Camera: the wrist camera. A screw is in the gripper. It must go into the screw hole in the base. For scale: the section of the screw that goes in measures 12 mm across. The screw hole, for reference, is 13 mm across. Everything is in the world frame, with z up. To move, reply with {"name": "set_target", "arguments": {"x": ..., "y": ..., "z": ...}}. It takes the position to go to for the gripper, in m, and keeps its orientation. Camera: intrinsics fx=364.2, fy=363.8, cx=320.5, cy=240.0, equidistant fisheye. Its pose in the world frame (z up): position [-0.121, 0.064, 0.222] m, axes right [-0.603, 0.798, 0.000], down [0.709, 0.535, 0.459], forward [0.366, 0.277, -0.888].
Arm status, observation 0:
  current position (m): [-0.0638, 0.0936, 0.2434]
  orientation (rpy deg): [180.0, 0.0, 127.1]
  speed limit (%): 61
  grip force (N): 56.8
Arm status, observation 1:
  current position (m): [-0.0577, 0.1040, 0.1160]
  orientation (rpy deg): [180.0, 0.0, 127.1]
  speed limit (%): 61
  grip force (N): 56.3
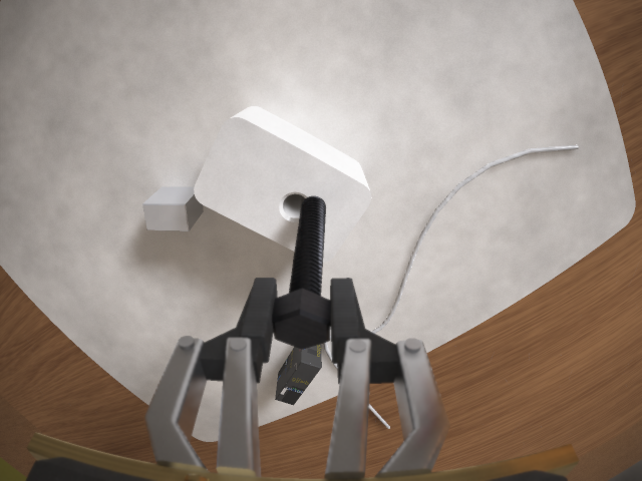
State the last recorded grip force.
56.3 N
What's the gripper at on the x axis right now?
-0.0577
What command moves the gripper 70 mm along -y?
{"name": "set_target", "arguments": {"x": -0.0577, "y": 0.0340, "z": 0.1160}}
